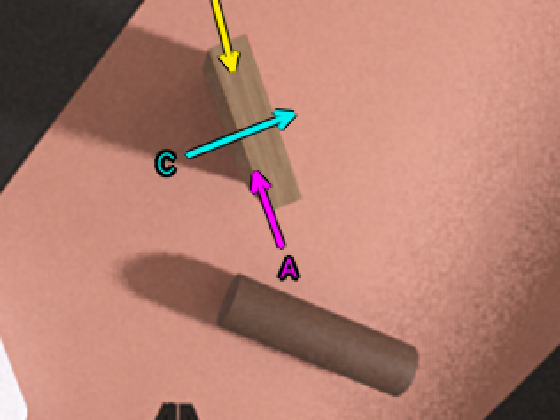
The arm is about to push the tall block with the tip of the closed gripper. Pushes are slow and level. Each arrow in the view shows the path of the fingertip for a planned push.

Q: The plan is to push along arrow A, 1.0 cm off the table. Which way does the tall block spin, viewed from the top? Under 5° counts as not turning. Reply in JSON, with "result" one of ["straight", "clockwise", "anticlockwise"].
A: {"result": "straight"}
